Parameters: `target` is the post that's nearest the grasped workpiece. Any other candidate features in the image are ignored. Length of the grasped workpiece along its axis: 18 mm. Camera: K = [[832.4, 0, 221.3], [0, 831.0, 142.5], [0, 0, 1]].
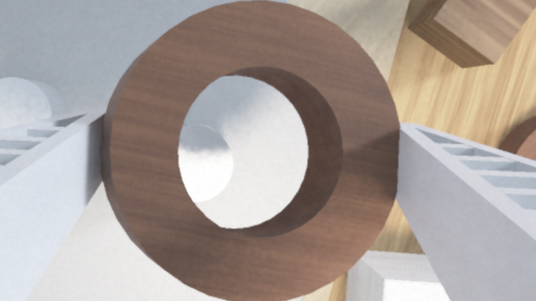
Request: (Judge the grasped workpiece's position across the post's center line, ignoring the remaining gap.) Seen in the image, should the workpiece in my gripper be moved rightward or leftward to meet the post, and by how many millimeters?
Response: Leftward, 7.2 mm

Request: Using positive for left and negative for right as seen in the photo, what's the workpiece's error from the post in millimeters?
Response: -7.2 mm

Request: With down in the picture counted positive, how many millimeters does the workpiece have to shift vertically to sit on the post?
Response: 7.9 mm

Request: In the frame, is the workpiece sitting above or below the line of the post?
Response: Above

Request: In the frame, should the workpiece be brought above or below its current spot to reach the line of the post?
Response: Below

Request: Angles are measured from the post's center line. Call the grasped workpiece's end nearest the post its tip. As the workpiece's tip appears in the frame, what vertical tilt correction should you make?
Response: Tip tilted up

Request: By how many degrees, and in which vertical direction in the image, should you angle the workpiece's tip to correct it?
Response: 3.1° up

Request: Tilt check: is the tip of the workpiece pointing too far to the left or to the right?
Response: left

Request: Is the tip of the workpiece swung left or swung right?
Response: It's swung left.

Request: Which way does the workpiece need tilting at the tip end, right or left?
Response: Right
